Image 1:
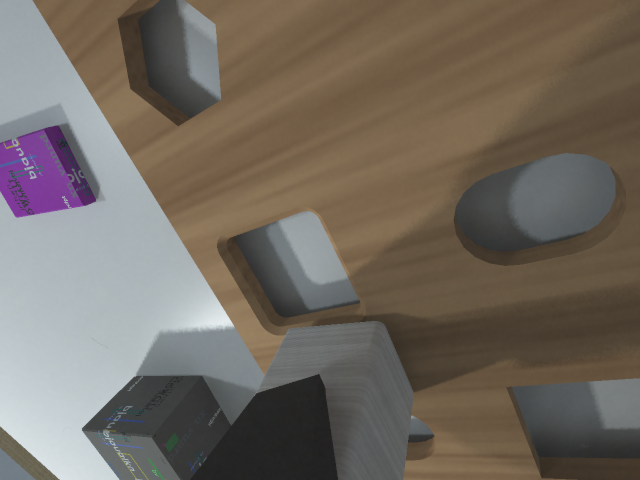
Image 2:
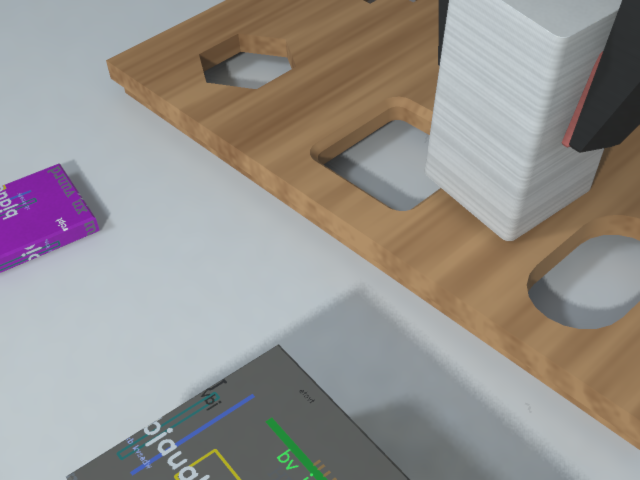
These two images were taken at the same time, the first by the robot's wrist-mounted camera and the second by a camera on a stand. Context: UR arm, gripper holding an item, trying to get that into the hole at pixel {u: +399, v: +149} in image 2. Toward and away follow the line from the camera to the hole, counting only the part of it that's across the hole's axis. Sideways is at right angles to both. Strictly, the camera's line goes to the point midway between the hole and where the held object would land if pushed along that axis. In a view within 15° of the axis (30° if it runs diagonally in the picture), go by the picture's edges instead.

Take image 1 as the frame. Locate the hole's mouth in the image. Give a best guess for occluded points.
(288,278)
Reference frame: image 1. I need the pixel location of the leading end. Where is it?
(350,362)
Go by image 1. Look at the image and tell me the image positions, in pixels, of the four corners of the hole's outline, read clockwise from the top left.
(218,243), (310,210), (362,315), (270,332)
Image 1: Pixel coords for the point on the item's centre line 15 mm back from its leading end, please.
(336,407)
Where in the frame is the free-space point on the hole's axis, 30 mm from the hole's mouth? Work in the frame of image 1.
(232,349)
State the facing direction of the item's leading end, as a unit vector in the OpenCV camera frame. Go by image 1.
[0.30, -0.54, 0.79]
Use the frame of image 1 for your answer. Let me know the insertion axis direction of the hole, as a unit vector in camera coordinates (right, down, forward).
[0.35, -0.44, 0.83]
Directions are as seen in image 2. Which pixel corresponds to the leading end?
(506,179)
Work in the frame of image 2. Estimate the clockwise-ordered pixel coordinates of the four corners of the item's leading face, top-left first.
(420,171), (505,122), (594,187), (508,244)
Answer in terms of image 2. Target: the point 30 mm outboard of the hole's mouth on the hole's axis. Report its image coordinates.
(400,53)
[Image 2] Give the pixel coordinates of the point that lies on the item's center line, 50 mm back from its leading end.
(547,11)
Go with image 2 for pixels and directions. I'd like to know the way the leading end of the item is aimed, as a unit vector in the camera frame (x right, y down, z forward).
[-0.02, 0.65, 0.76]
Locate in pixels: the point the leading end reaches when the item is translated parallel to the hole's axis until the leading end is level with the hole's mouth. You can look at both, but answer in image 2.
(506,187)
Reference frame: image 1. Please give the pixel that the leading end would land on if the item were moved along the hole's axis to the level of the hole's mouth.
(352,356)
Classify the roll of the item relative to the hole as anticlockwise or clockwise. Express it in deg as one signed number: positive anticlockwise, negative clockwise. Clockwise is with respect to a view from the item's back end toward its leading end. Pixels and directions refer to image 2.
-5
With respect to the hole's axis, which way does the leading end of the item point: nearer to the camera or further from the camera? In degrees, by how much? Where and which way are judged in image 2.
further, 4 deg
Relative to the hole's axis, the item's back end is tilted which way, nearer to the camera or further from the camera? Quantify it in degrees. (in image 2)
nearer, 4 deg
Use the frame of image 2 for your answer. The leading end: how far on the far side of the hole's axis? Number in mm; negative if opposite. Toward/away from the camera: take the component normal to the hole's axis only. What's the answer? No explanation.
-13.1
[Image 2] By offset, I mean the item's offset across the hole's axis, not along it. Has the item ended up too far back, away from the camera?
No
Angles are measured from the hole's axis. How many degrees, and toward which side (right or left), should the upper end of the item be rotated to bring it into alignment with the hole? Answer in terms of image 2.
5° to the left
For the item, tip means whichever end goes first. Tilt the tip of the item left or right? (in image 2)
Right
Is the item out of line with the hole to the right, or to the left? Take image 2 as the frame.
right
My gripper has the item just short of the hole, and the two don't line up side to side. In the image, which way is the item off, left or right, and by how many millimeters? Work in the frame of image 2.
Right, 27.9 mm
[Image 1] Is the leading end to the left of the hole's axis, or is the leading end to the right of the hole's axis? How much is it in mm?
right, 27.5 mm
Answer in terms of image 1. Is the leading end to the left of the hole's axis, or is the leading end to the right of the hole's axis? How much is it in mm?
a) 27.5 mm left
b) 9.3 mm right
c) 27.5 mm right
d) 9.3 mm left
c
